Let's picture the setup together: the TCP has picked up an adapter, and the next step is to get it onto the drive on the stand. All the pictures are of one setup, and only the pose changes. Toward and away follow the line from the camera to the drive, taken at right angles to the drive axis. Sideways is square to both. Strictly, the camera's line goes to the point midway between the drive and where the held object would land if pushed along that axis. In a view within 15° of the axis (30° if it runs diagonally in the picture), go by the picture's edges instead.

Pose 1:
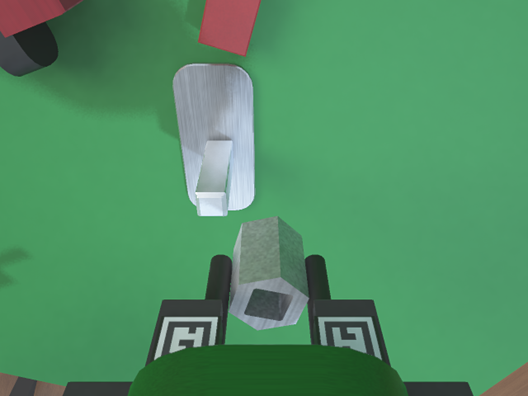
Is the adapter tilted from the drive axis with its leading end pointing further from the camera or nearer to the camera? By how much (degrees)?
further, 1 degree
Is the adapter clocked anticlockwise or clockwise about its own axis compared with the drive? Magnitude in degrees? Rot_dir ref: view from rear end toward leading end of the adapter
clockwise, 16 degrees

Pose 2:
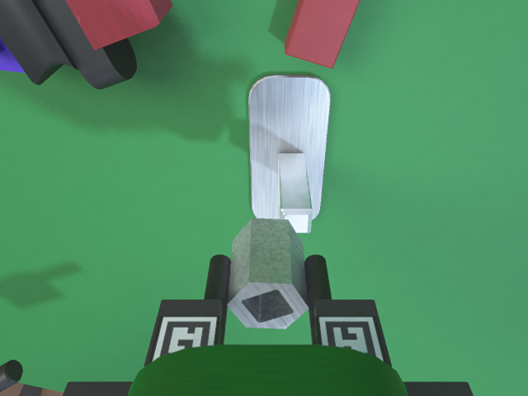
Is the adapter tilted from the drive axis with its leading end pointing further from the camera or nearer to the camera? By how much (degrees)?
nearer, 2 degrees
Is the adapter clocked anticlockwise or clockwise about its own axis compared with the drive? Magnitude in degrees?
anticlockwise, 26 degrees
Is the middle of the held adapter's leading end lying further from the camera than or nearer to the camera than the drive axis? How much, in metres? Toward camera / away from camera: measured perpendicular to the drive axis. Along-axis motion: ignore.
nearer, 0.0022 m

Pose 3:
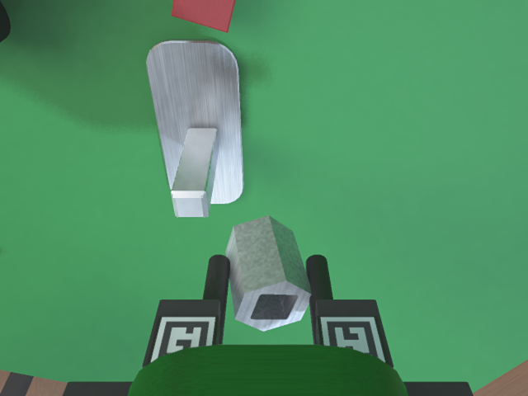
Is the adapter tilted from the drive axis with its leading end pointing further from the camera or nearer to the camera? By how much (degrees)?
further, 2 degrees
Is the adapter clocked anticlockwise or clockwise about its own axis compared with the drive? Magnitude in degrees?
clockwise, 16 degrees
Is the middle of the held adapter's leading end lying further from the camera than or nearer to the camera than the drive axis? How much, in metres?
further, 0.0086 m

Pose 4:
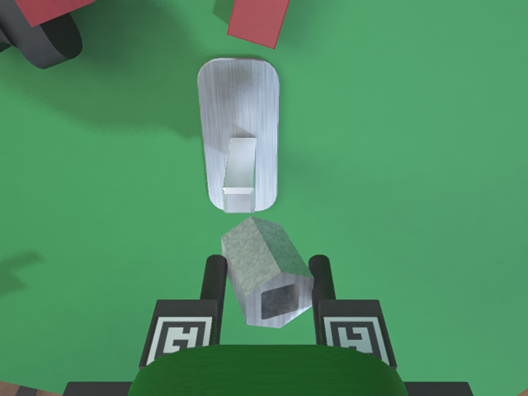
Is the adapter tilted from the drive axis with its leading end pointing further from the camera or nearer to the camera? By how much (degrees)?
further, 2 degrees
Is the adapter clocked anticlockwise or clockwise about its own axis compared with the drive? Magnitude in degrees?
0 degrees
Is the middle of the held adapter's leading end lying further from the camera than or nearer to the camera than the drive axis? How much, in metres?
further, 0.0054 m

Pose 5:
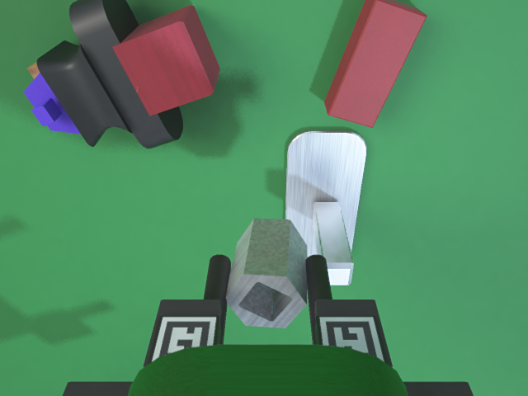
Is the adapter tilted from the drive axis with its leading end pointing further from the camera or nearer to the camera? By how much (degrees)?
further, 3 degrees
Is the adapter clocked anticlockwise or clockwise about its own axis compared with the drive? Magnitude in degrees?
clockwise, 30 degrees
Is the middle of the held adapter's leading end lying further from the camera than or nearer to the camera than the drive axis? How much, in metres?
nearer, 0.0252 m

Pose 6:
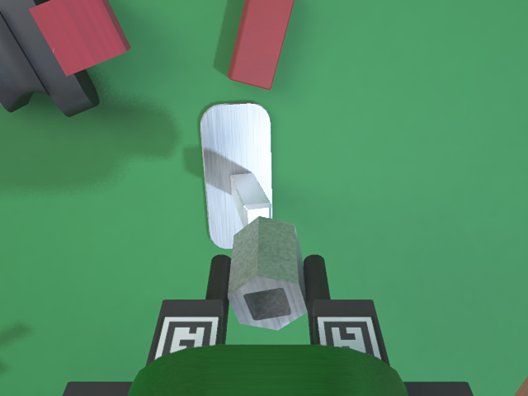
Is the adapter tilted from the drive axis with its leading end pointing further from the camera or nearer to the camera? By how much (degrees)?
nearer, 8 degrees
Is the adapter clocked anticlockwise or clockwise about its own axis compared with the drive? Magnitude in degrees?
anticlockwise, 14 degrees
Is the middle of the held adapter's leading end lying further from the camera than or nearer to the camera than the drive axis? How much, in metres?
nearer, 0.0042 m

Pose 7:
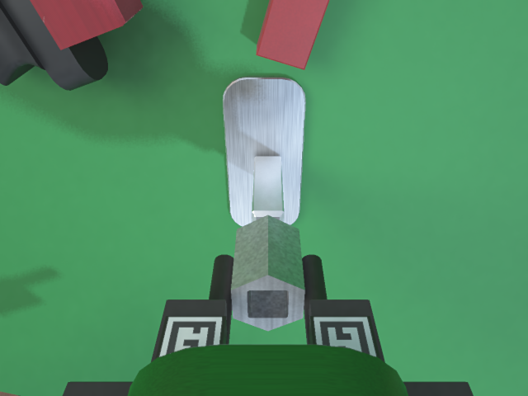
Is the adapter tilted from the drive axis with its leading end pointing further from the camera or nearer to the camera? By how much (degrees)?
0 degrees
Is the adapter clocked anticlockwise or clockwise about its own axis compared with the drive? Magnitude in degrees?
0 degrees
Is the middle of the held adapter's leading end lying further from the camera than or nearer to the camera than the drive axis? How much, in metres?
0.0000 m

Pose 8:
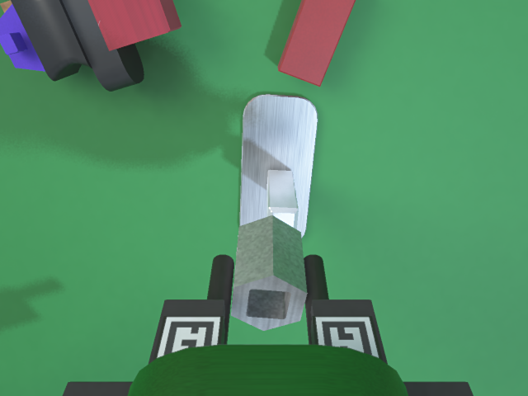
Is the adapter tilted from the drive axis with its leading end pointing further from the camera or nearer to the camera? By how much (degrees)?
nearer, 10 degrees
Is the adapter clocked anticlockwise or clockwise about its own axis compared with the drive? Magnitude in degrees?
clockwise, 4 degrees
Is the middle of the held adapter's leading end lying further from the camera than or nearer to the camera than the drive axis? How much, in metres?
nearer, 0.0022 m
